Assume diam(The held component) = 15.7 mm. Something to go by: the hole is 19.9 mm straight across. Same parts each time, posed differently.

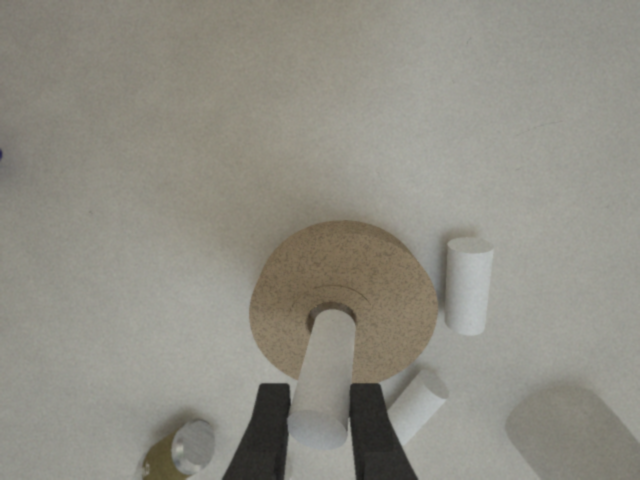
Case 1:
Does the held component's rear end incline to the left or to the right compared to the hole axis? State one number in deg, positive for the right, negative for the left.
-10
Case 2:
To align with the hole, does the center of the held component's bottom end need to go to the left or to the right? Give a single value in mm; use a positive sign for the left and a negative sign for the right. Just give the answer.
1.2
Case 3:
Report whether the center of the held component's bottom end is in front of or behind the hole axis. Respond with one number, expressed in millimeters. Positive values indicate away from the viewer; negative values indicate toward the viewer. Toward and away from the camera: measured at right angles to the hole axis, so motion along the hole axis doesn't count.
-1.9

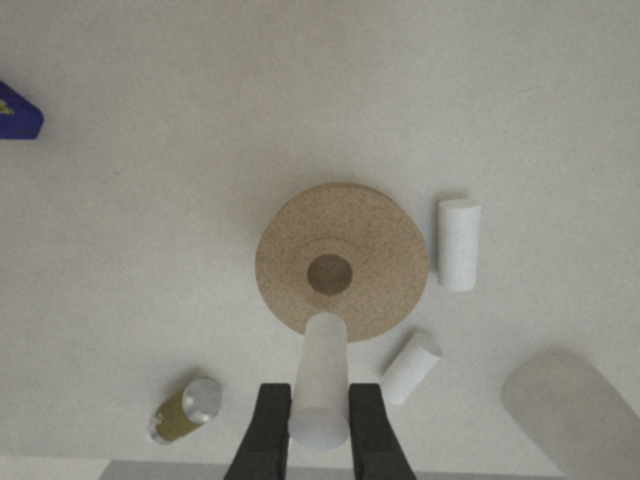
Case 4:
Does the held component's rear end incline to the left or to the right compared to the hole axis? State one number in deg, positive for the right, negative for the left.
-2
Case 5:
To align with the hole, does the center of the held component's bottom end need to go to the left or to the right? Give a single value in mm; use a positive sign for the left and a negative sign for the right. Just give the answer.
-1.1
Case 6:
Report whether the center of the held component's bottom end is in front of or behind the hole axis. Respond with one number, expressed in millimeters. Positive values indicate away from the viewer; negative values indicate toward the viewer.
13.7

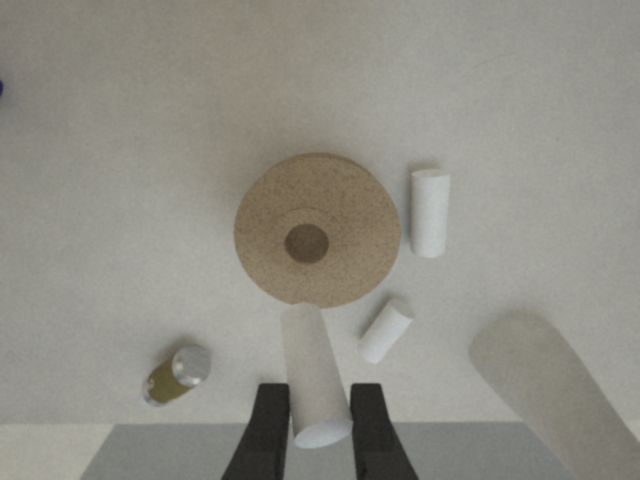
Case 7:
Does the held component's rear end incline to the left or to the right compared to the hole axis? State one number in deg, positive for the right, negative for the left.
14
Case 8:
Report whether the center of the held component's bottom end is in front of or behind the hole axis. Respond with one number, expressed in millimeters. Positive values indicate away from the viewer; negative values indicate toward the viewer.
15.2

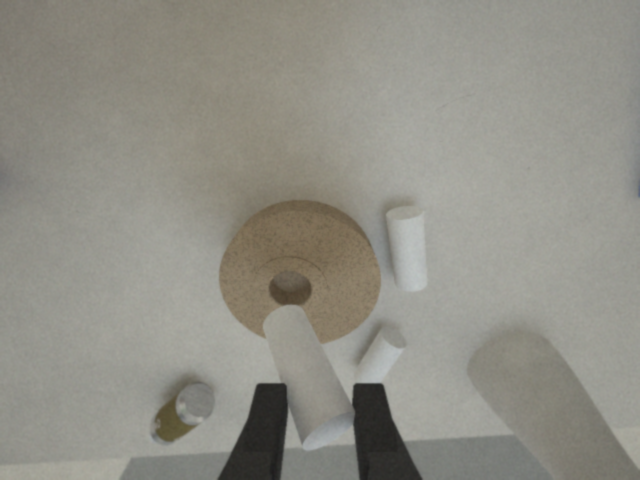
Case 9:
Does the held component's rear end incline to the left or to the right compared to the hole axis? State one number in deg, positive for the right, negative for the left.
26
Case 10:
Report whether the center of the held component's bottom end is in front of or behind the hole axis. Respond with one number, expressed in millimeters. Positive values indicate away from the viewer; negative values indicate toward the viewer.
-5.6

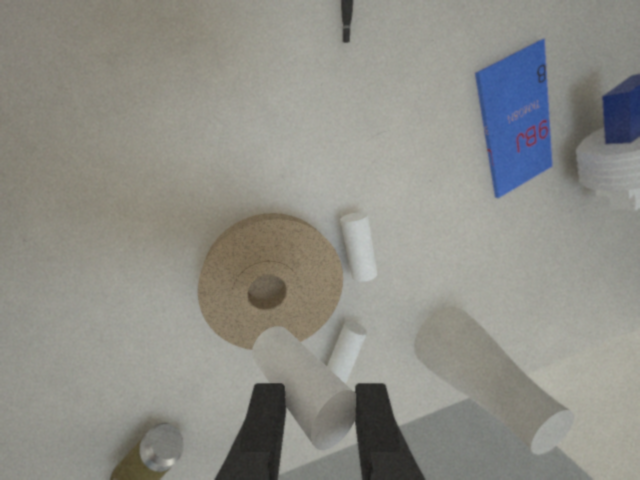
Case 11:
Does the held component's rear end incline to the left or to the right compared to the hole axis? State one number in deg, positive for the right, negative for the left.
19
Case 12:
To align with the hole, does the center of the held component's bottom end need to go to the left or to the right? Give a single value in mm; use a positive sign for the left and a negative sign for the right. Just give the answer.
-2.4
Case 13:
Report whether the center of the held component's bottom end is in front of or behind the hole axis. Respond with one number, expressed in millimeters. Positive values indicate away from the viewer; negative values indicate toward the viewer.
0.0

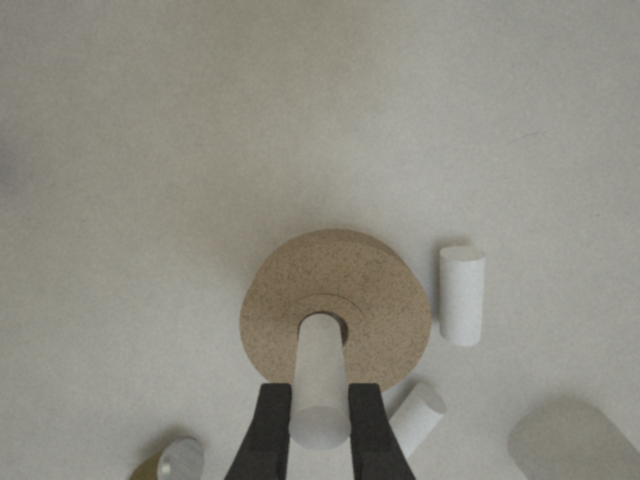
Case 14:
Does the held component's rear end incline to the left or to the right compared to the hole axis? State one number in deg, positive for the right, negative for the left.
0
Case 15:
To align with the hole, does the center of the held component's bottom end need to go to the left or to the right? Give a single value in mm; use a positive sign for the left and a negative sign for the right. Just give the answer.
-1.3
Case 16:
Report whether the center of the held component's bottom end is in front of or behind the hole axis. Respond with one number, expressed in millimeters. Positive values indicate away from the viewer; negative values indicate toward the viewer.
-1.5
